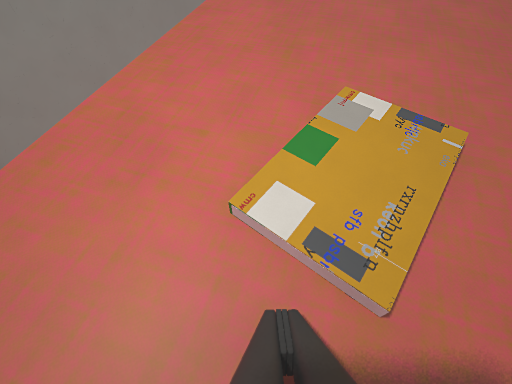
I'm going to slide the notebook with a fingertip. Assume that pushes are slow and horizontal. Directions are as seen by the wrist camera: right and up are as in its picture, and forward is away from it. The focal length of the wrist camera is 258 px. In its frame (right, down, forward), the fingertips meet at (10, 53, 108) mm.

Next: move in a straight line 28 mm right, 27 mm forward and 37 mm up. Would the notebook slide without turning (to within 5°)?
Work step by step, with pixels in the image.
The push goes from (280, 319) to (329, 222).
In the image, it goes mostly up.
The center of mass is at (357, 170).
The push's line passes through the center of mass.
Pushing up, through the center of mass, slides it with almost no turn.
Answer: Yes.
